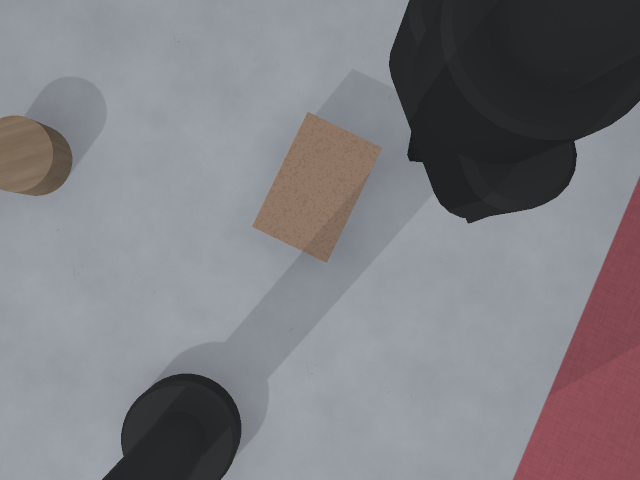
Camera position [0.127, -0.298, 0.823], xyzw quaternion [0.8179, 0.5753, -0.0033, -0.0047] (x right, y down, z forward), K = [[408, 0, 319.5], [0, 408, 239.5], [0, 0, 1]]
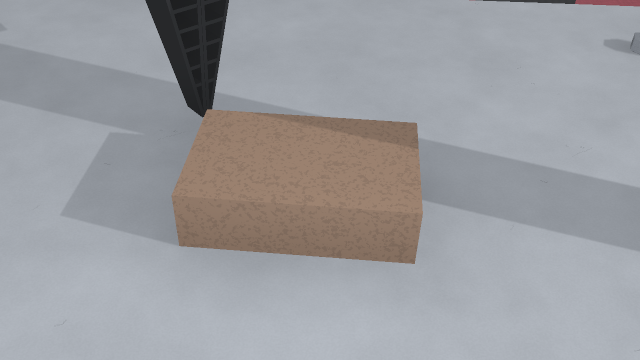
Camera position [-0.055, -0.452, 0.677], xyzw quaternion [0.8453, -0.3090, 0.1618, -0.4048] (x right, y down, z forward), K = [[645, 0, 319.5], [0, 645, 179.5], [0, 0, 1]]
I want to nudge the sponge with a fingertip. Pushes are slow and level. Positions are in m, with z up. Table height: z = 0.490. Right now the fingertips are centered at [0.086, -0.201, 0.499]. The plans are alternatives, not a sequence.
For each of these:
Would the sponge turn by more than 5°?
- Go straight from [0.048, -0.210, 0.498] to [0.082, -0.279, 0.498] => No
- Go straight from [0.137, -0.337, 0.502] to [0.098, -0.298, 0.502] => No
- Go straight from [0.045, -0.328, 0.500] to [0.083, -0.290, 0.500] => No
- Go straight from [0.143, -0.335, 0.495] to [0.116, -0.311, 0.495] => No
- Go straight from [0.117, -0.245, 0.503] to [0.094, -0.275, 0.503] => No
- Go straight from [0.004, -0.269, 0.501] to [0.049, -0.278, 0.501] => No
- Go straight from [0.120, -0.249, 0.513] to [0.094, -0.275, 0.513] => No
